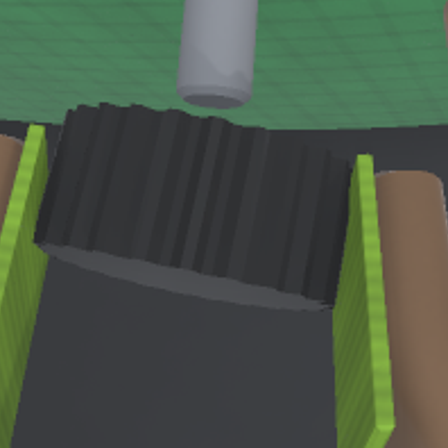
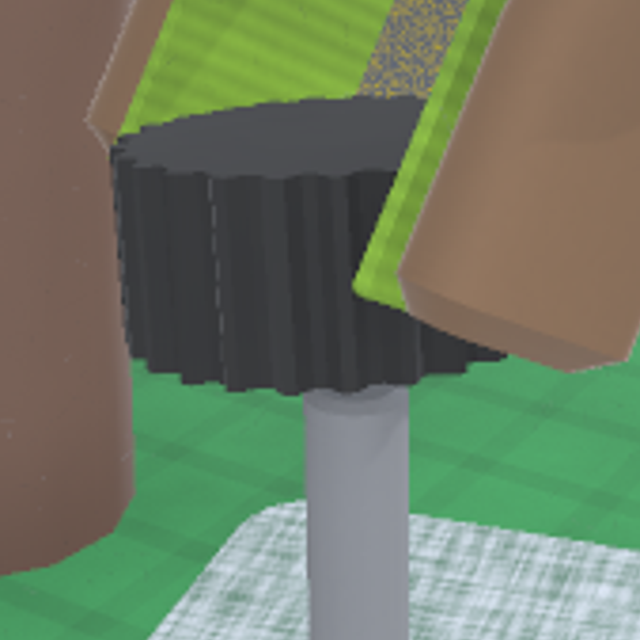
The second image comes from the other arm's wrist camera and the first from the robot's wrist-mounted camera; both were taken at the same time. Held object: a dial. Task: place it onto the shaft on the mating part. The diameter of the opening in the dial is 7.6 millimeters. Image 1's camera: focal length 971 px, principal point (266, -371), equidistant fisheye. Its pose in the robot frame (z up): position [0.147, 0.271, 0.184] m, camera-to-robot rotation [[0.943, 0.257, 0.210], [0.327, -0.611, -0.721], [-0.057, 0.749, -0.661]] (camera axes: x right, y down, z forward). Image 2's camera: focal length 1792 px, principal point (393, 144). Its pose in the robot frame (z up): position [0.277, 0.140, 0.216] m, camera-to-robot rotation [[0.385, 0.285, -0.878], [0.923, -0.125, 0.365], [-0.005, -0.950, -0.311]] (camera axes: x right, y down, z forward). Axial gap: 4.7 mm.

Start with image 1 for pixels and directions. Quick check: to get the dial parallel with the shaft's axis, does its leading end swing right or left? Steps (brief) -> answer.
Leading end at (209, 152)
10 mm back along its center line: (187, 250)
If it were straight, that would be at (200, 252)
The difference has a component of 13.3 px left
At about 10.92 px/mm, that's 13.3 / 10.92 = 1.2 mm
Its back end leans asin(1.2 / 10) = 7° that way, so its leading end points right
Answer: Left
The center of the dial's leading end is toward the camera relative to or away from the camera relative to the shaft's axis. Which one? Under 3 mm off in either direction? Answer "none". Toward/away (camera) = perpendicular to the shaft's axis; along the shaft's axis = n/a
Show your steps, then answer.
Image 1: leading end at (209, 152), shaft at (213, 101)
Image 2: leading end at (335, 325), shaft at (355, 382)
Let g be the gap along the axis, d the offset away from image 1's camera, and s the offset to the right in image 1
s ≈ 0.0 mm
In image 1 it looks 5.0 mm out along the axis: 0.97 g + 0.23 d = 5.0
In image 2 it looks -1.3 mm across the axis (right is positive): -0.81 d + 0.59 s = -1.3
Solving: g = 4.8 mm, d = 1.6 mm
Answer: none
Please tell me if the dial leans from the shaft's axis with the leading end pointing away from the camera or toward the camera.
Away
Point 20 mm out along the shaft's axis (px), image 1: (196, 305)
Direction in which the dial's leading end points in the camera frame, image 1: [0.18, -0.71, 0.69]
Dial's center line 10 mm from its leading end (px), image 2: (326, 180)
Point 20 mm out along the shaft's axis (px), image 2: (352, 104)
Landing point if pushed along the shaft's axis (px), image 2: (336, 389)
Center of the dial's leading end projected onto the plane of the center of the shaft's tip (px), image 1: (212, 105)
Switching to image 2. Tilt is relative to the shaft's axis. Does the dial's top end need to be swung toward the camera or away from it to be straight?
The top end needs to be swung toward the camera.
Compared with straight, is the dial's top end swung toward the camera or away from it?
The top end is swung away from the camera.
